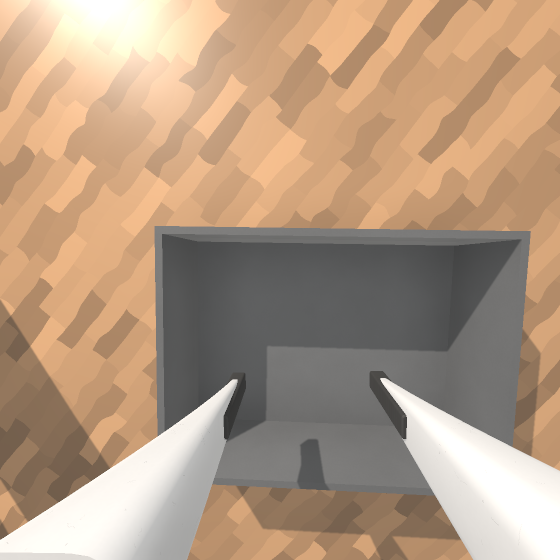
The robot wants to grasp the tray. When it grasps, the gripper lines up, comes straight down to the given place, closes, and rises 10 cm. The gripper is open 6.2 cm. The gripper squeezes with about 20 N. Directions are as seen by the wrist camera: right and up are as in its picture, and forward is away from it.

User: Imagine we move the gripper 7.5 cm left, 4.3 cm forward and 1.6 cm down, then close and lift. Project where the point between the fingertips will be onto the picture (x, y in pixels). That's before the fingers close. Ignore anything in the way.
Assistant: (187, 379)

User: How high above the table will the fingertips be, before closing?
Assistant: 2.5 cm

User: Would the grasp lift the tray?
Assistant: Yes

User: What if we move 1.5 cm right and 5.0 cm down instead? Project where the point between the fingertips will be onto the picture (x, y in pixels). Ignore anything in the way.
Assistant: (336, 478)

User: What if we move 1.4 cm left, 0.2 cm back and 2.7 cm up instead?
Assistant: (278, 327)
